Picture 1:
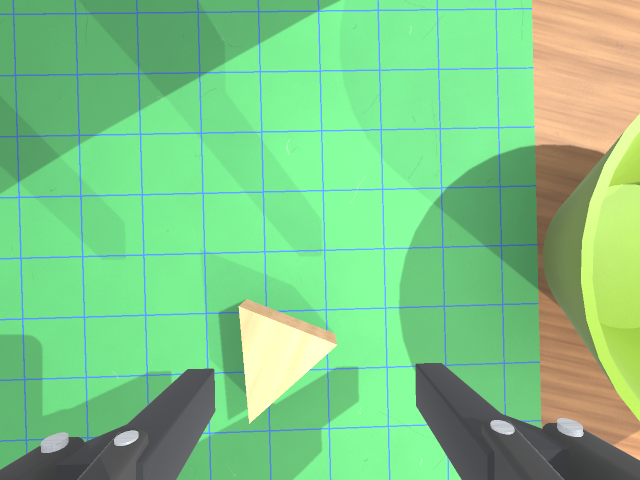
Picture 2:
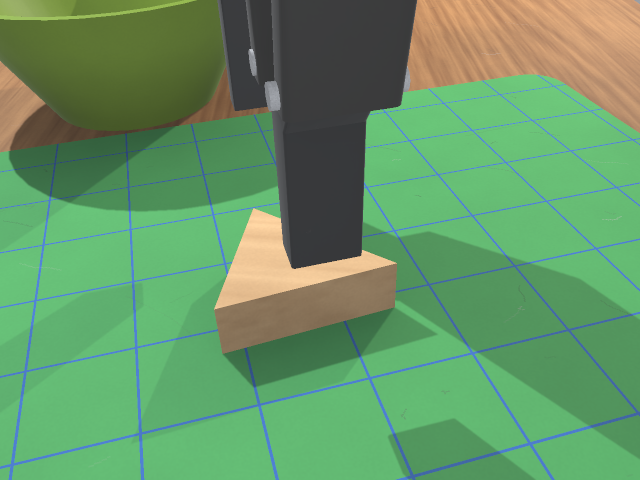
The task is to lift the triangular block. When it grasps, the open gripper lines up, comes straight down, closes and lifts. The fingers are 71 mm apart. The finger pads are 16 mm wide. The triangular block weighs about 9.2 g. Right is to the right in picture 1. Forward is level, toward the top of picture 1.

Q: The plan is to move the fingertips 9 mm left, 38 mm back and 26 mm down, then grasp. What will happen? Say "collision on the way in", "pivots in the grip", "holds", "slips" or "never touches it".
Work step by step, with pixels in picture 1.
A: Open fingertips: (212, 449) and (375, 444)
Their height above the table: 10 mm
Way in: clear.
Between the pads: nothing. They close 6 mm to the side of it.
Answer: never touches it

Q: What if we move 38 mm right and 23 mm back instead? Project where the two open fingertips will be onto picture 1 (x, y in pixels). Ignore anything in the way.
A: (323, 454) and (521, 448)

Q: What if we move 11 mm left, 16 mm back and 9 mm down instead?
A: (192, 421) and (378, 416)
